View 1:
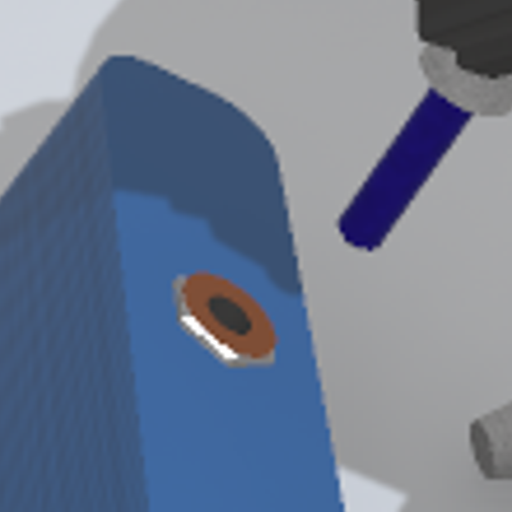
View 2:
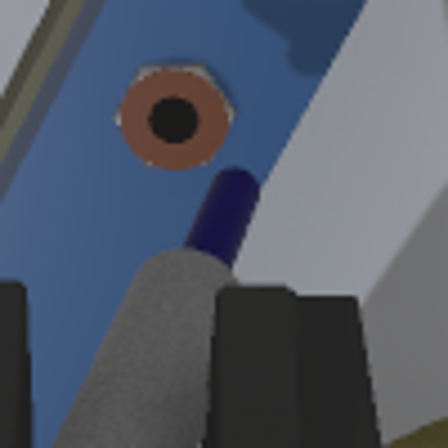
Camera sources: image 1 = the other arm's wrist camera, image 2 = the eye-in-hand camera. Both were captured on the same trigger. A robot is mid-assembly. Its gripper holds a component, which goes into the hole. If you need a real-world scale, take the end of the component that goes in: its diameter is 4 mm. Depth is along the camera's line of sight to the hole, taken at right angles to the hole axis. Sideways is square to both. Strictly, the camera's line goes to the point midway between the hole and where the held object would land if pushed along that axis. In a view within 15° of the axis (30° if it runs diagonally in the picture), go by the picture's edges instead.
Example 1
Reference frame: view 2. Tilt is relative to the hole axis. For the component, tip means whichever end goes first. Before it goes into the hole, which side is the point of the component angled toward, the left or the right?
It's angled toward the right.

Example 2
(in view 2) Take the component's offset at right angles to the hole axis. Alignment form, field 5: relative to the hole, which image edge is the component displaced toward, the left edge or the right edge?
Right edge

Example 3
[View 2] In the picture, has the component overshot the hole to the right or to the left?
It has overshot to the right.

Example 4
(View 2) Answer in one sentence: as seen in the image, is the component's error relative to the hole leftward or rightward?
Its error is rightward.
